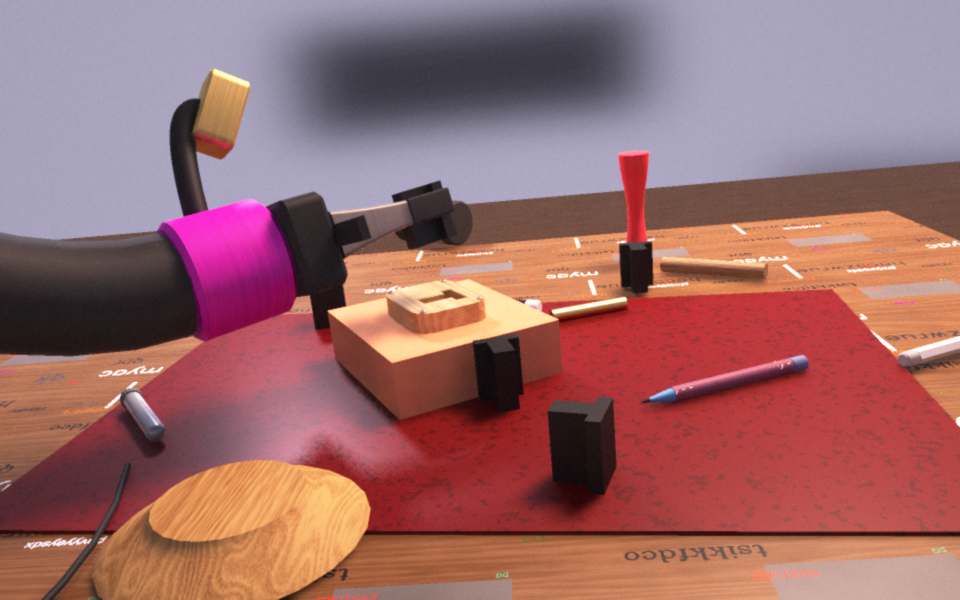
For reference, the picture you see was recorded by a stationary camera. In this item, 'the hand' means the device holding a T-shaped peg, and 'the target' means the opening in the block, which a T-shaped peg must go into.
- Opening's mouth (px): (440, 296)
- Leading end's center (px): (430, 243)
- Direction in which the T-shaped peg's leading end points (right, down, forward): [0.29, 0.95, 0.14]
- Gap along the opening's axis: 34.7 mm
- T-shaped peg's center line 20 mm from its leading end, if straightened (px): (426, 212)
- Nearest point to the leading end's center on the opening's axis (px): (434, 244)
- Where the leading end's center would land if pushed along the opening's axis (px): (436, 295)

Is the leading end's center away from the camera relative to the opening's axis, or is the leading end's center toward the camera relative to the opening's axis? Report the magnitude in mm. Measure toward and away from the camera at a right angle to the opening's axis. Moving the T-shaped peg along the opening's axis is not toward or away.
Hard to tell from this view: probably between 1.0 mm toward and 10.0 mm away. A closer look or another angle would help.

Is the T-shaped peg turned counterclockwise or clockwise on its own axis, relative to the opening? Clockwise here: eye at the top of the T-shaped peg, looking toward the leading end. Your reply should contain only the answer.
Counterclockwise

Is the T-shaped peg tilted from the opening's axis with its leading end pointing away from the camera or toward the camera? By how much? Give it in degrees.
9.2° toward

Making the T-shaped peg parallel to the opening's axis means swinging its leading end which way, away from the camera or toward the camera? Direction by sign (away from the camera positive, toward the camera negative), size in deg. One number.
9.2
